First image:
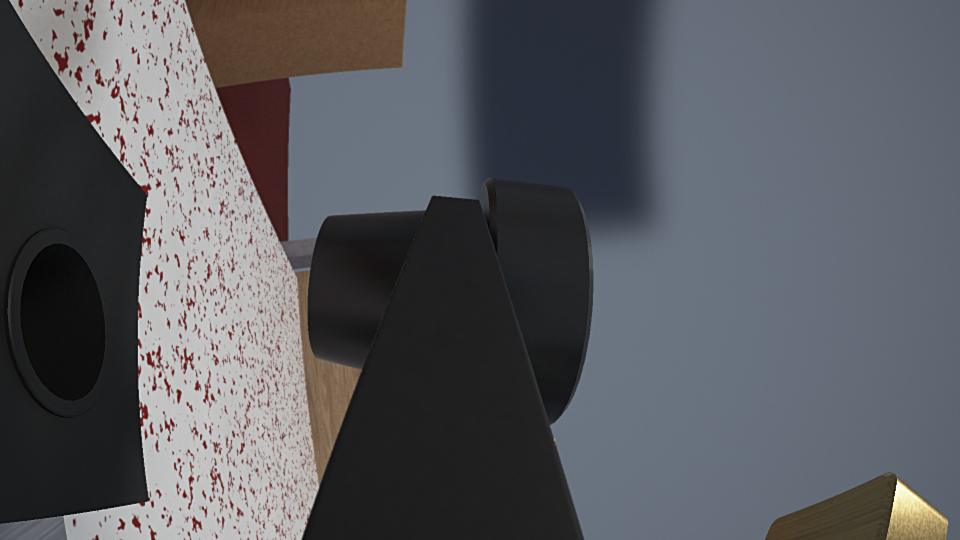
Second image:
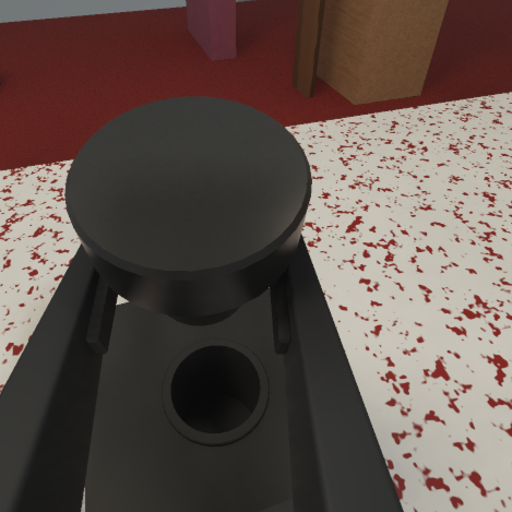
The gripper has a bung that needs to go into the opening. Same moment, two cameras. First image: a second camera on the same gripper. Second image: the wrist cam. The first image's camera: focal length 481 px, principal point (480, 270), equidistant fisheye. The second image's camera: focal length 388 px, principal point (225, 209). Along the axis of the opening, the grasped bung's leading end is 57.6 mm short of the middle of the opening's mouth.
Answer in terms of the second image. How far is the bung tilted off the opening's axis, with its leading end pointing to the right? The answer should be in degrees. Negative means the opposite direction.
0
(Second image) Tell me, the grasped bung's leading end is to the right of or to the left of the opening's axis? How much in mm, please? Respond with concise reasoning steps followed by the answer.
Leading end at (201, 278), opening at (215, 385)
Gap along the axis ≈ 57.6 mm
Pushed straight in, it lands at (211, 385)
Its miss has a component of 3.5 px to the left
Scale that way ≈ 2.79 px/mm
Offset = 3.5 / 2.79 = 1.3 mm
So: left, 1.3 mm
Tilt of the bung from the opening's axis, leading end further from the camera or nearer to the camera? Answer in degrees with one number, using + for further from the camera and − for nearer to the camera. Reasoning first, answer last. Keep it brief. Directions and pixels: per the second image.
If it were straight, the bung would be seen about 41° from end-on
It's seen about 28° from end-on
Its rear end leans 41 - 28 = 13° nearer to the camera, so its leading end points further from the camera
So: 13
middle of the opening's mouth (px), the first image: (67, 321)
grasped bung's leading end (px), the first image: (325, 287)
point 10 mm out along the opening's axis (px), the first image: (103, 317)
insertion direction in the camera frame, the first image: [-0.97, 0.11, -0.23]
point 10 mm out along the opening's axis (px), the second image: (214, 371)
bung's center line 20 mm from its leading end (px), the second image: (196, 236)
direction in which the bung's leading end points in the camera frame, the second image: [0.00, 0.61, 0.79]
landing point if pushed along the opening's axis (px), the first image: (64, 317)
